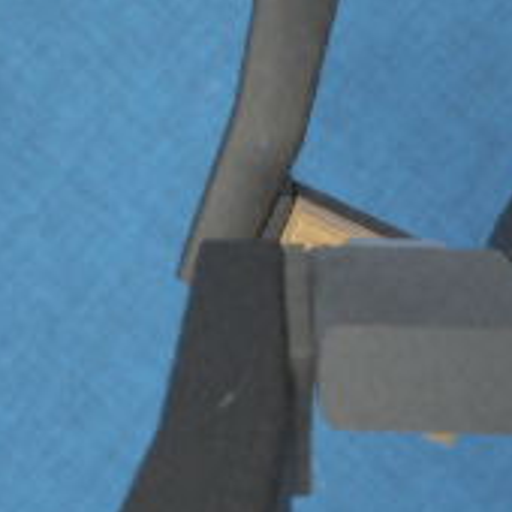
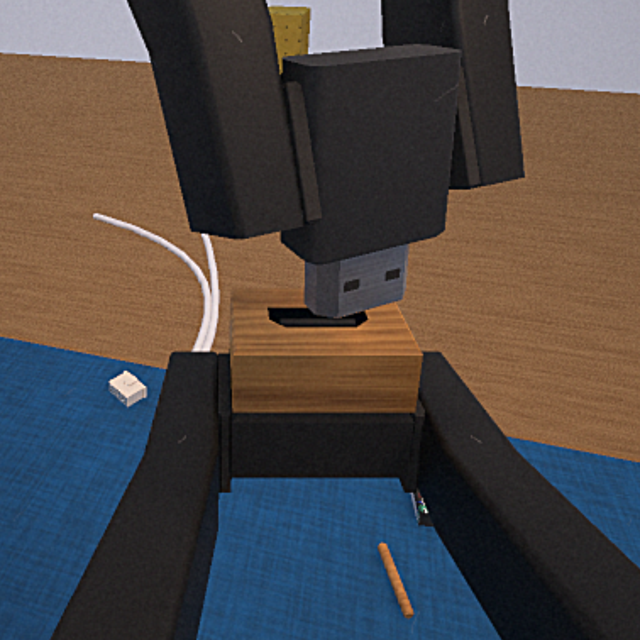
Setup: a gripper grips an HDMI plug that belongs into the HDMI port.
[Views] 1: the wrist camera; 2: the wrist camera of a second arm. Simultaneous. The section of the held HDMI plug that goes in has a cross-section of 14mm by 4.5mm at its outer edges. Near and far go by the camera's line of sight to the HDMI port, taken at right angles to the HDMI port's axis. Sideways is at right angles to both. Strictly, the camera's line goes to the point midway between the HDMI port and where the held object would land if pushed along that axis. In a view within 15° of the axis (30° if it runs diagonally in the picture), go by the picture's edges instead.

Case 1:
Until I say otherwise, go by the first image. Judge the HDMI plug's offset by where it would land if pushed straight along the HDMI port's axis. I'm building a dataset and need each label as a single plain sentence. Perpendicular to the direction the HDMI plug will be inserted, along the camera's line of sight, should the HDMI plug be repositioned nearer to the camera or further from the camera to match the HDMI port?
It should be repositioned further from the camera.

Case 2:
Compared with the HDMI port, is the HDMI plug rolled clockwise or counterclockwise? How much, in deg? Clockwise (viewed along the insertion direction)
counterclockwise, 22.9°

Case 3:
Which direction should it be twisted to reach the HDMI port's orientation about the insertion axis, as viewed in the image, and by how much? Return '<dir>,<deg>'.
clockwise,22.9

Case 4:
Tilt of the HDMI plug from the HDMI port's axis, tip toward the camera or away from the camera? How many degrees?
toward, 2.1°

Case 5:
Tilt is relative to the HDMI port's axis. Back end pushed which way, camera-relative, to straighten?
Toward the camera.
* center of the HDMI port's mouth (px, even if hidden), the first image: [375, 329]
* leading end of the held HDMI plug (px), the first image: [392, 259]
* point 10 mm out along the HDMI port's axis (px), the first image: [386, 360]
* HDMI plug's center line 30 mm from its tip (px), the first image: [447, 370]
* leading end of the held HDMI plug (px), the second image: [359, 301]
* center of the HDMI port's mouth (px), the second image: [318, 317]
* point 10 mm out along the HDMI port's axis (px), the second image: [322, 257]
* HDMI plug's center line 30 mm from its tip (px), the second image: [371, 71]
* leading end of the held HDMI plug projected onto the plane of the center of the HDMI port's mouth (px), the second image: [354, 358]
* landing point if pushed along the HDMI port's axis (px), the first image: [381, 240]
